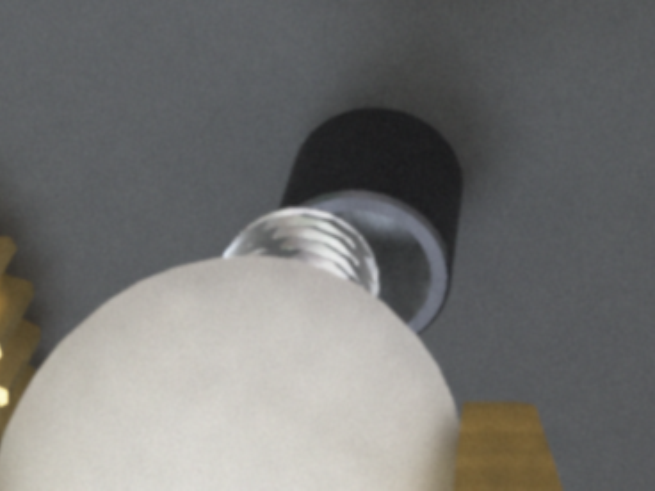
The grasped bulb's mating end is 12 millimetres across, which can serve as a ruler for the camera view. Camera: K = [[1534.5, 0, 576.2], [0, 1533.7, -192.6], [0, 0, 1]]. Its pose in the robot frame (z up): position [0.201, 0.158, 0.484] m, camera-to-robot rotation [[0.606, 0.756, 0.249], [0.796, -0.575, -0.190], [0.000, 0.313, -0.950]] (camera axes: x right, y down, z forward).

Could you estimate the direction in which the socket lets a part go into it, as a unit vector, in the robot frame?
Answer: [0.00, 0.00, -1.00]
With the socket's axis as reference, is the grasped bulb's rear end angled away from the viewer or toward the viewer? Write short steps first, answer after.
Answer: Leading end at (301, 278)
20 mm back along its center line: (256, 426)
If it were straight, that would be at (245, 474)
The difference has a component of 45.0 px toward the viewer
At about 13.22 px/mm, that's 45.0 / 13.22 = 3.4 mm
Its rear end leans asin(3.4 / 20) = 10° that way, so its leading end points away from the viewer
Final answer: Toward
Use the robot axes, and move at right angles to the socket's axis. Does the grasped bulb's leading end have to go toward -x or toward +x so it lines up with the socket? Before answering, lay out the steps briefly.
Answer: Move to the right ≈ 4.2 mm, along [0.79, 0.61, 0.00]
Move away from the viewer ≈ 7.0 mm, along [0.61, -0.79, 0.00]
x: 4.2 × 0.79 + 7.0 × 0.61 = 7.6 mm
Final answer: +x
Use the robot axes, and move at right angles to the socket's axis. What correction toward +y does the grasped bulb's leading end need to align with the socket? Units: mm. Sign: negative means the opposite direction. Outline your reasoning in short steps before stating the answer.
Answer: Move to the right ≈ 4.2 mm, along [0.79, 0.61, 0.00]
Move away from the viewer ≈ 7.0 mm, along [0.61, -0.79, 0.00]
y: 4.2 × 0.61 + 7.0 × -0.79 = -3.0 mm
Final answer: -3.0
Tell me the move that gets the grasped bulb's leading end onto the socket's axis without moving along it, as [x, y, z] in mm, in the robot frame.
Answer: [7.6, -3.0, 0.0]
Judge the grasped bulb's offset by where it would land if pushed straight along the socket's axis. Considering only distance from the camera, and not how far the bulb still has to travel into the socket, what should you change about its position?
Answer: Move it farther from the camera
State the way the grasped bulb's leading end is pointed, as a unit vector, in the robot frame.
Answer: [0.11, -0.13, -0.99]
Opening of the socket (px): (356, 275)
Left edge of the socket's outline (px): (283, 259)
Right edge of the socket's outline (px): (429, 292)
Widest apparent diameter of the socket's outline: 150 px
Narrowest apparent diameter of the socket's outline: 127 px
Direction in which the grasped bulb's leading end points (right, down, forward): [-0.04, -0.15, 0.99]
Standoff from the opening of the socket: 11.5 mm
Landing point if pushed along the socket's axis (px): (325, 193)
